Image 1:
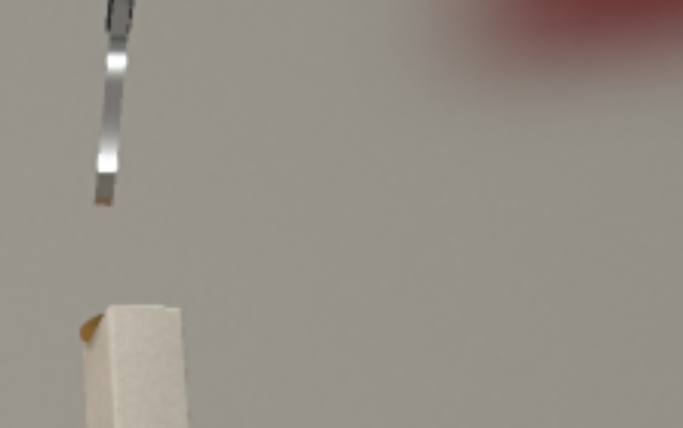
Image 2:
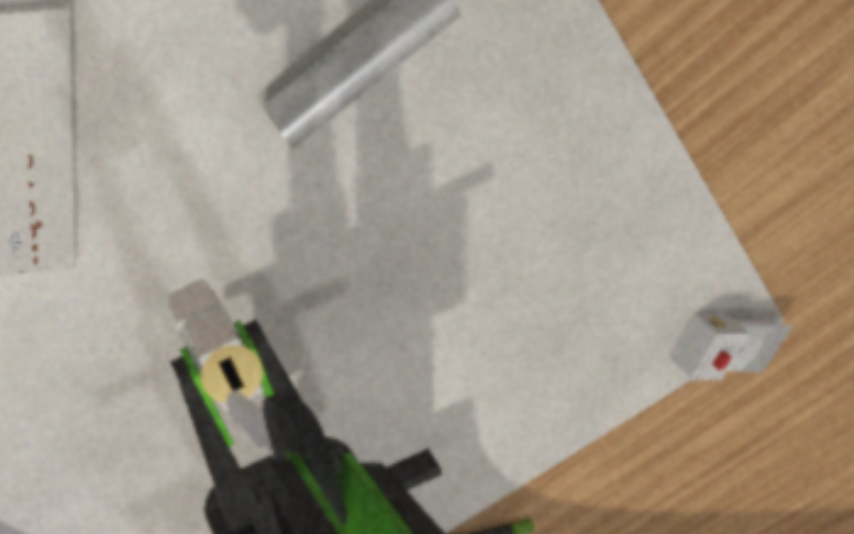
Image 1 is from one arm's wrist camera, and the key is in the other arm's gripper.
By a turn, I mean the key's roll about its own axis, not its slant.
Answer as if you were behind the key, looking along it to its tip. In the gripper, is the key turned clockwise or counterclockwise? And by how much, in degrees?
20° counterclockwise
